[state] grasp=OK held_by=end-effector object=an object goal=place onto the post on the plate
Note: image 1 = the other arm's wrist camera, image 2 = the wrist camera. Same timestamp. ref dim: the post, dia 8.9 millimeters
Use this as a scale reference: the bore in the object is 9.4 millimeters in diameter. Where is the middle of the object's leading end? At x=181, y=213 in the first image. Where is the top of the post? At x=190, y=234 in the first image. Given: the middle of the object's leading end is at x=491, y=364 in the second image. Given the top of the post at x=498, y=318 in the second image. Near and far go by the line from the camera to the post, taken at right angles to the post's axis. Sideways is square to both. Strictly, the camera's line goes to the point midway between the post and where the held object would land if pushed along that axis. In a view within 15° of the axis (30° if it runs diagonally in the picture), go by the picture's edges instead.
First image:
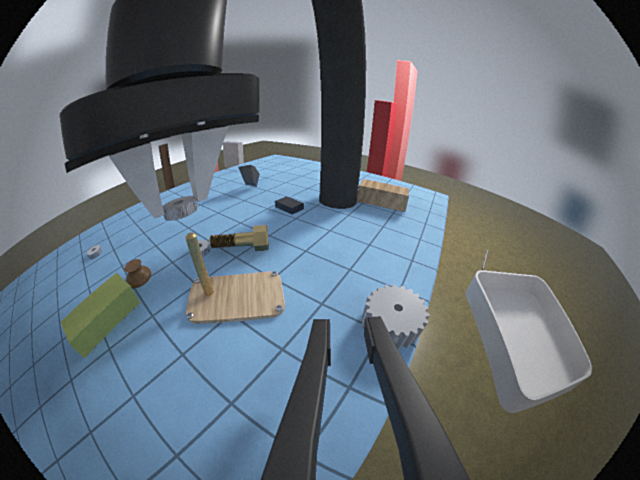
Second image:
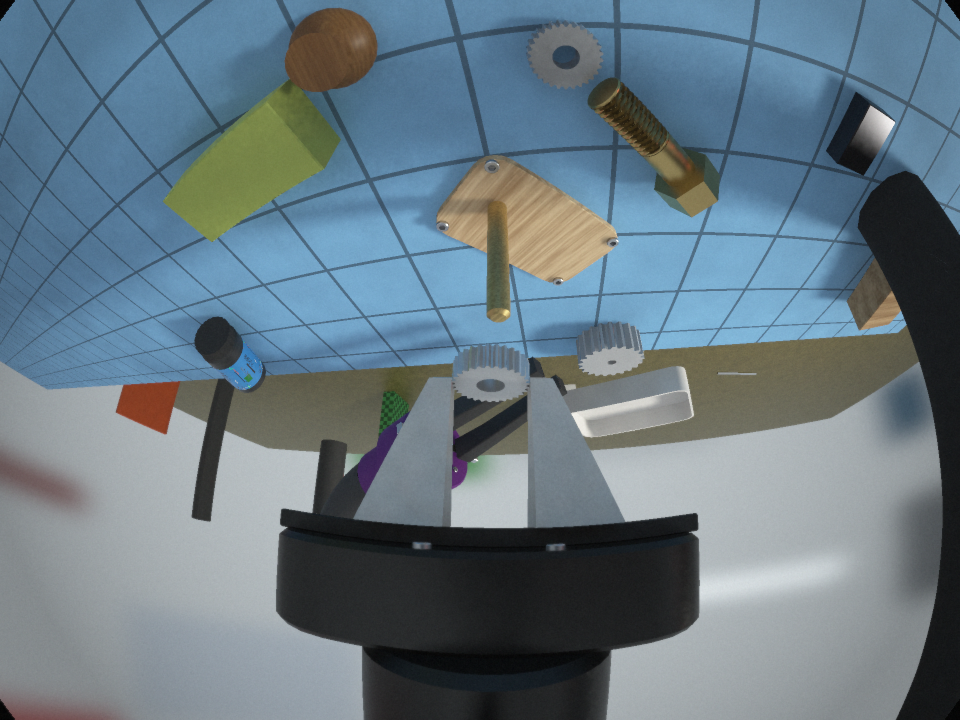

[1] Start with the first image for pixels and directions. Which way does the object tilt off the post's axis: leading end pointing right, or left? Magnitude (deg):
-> right, 2°
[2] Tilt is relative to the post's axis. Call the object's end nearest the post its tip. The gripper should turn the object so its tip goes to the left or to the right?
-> So the tip goes to the left.
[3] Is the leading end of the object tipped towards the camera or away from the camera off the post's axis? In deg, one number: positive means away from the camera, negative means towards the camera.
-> -5
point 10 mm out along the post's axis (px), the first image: x=186, y=222
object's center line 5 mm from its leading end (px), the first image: x=179, y=206
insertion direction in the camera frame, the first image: [-0.05, 0.83, 0.55]
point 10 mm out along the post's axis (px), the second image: x=498, y=342
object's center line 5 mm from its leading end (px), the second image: x=490, y=377
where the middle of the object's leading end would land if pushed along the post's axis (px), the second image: x=491, y=318
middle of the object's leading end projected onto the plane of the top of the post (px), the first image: x=187, y=235
